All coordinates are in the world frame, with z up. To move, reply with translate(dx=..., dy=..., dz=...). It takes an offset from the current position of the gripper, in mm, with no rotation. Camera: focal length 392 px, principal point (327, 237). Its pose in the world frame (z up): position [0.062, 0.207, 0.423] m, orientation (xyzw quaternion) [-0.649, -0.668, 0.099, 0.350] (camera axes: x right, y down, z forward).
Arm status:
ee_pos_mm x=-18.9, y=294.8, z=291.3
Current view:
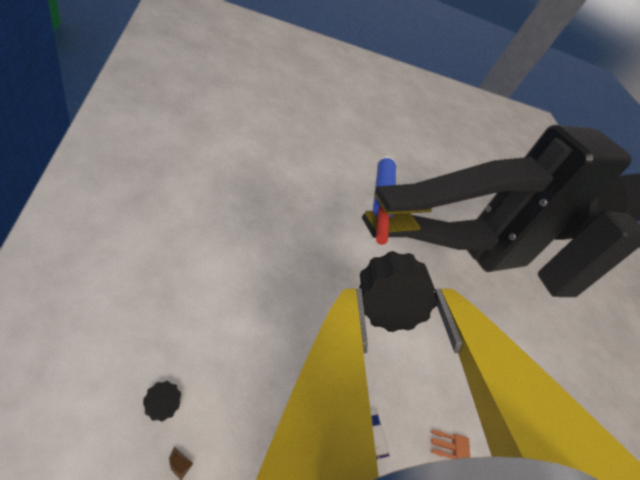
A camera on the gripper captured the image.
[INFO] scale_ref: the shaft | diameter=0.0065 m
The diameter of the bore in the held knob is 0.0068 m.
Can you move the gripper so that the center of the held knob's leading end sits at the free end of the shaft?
translate(dx=-30.1, dy=3.6, dz=-7.9)
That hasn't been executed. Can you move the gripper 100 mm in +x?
translate(dx=100.0, dy=0.0, dz=0.0)
